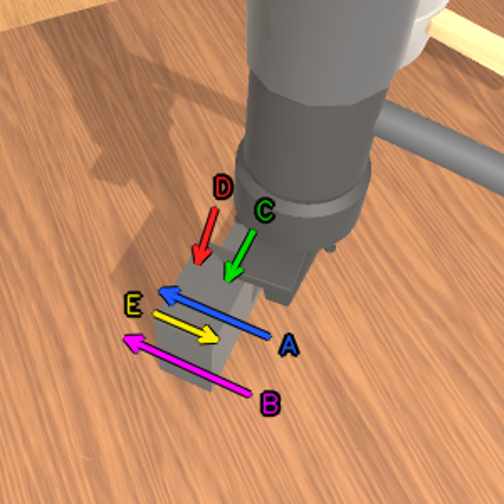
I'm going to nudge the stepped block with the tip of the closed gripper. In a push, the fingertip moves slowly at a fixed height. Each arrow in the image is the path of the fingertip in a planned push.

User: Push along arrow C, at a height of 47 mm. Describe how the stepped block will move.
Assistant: It slides along with almost no turn.
